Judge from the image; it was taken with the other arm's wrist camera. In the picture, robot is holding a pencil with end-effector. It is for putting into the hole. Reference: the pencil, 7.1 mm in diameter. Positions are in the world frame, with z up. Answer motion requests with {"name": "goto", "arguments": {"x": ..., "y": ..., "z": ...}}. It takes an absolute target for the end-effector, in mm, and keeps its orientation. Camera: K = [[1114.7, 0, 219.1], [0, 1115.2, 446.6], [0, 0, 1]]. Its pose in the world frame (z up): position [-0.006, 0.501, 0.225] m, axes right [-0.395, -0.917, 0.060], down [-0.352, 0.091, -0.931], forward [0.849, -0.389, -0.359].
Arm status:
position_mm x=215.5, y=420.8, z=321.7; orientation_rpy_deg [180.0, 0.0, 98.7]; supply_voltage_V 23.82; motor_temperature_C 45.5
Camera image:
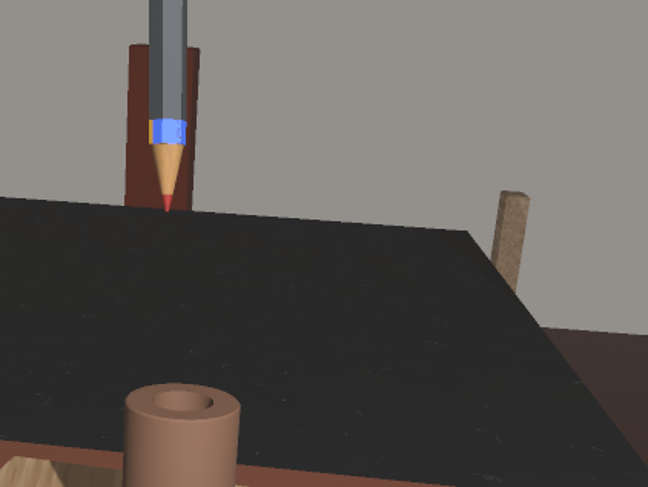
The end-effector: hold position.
{"name": "goto", "arguments": {"x": 215.5, "y": 420.8, "z": 321.7}}
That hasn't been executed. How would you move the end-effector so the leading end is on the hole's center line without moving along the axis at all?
{"name": "goto", "arguments": {"x": 214.6, "y": 416.1, "z": 321.7}}
